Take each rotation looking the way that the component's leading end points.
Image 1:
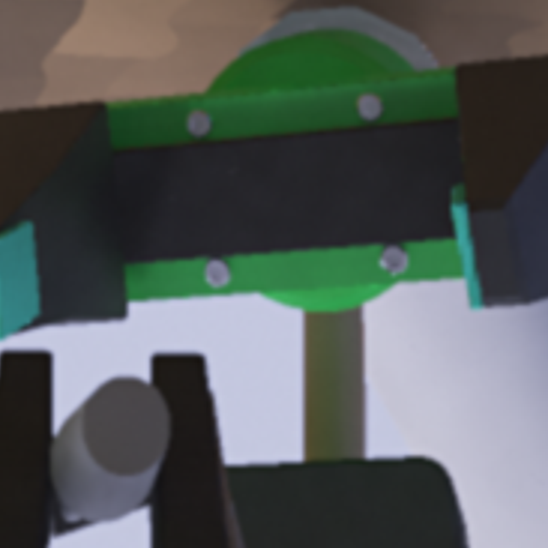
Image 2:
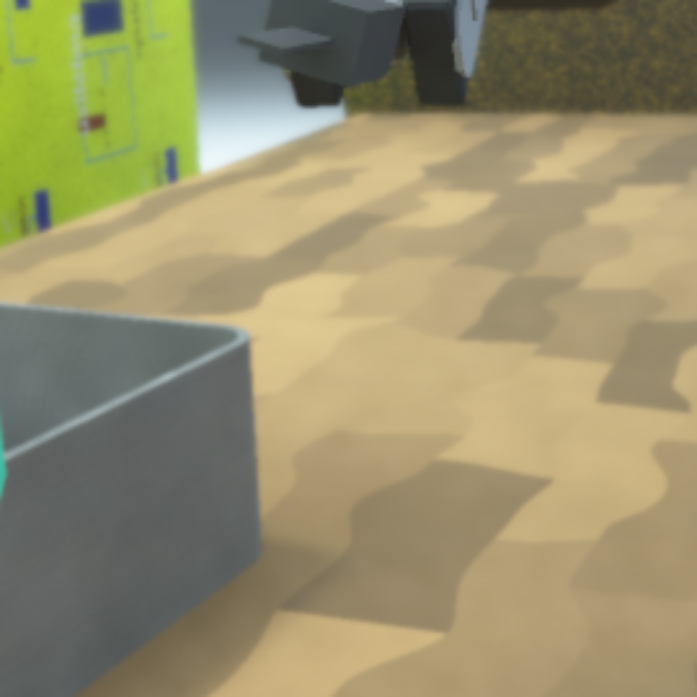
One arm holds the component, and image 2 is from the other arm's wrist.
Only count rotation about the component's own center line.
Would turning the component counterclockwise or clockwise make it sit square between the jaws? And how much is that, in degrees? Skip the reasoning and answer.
17° clockwise
